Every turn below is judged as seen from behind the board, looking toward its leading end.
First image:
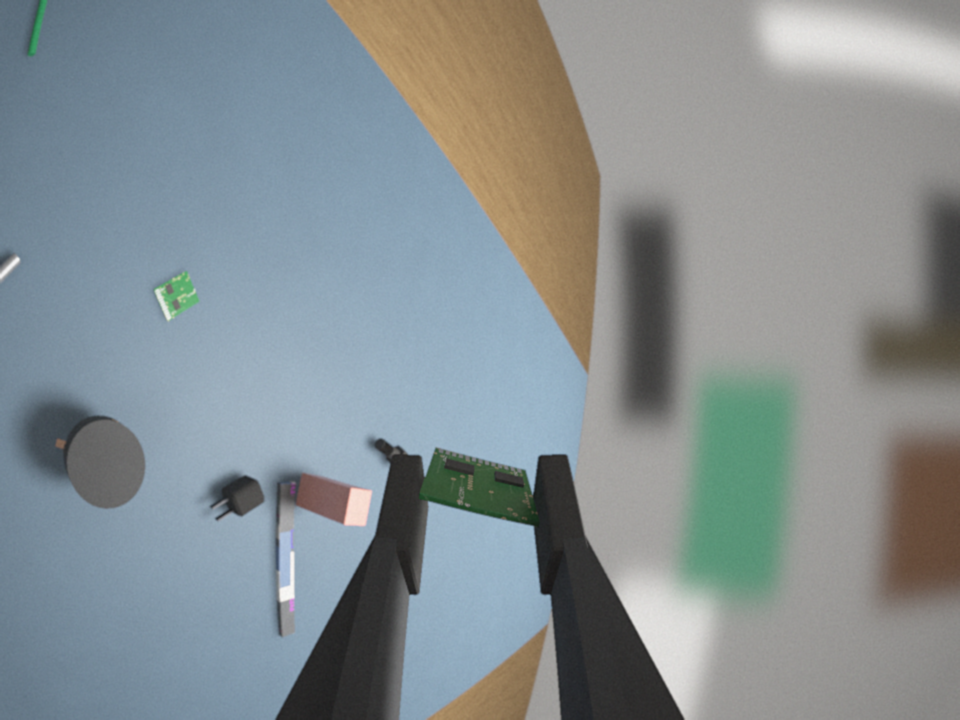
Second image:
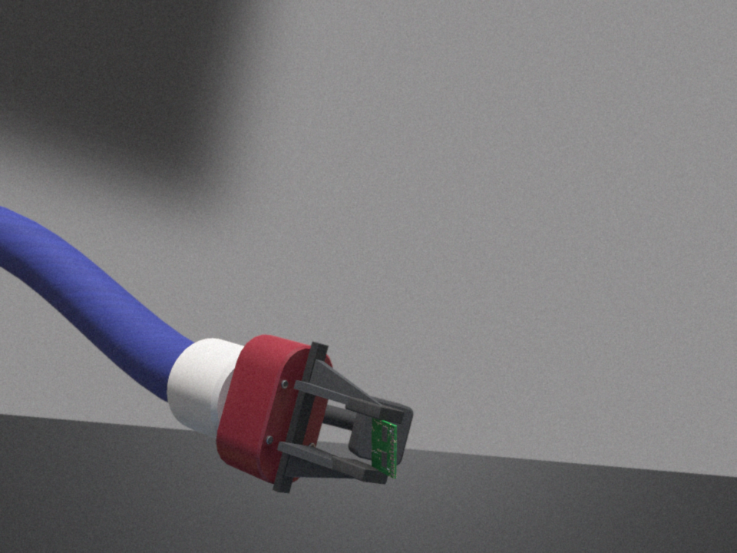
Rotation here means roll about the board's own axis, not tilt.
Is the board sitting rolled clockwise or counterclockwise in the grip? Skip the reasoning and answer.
clockwise

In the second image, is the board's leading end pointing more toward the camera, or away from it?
toward
